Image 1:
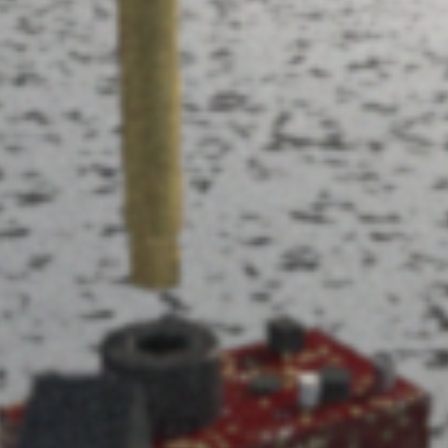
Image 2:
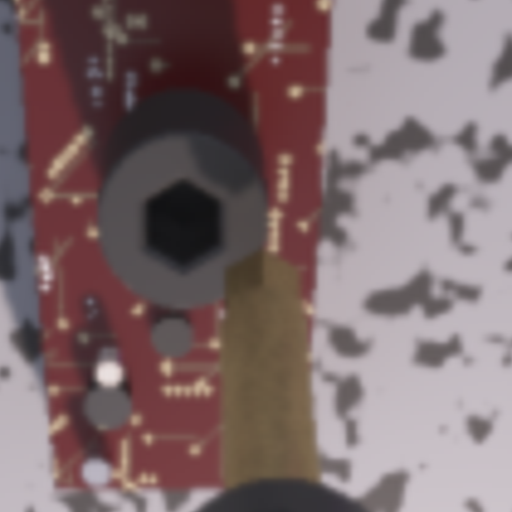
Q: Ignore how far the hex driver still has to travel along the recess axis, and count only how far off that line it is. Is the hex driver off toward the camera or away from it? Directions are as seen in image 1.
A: away

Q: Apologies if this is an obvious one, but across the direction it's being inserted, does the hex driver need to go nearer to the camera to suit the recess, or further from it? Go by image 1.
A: nearer

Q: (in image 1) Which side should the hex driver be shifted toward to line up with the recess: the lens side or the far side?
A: the lens side
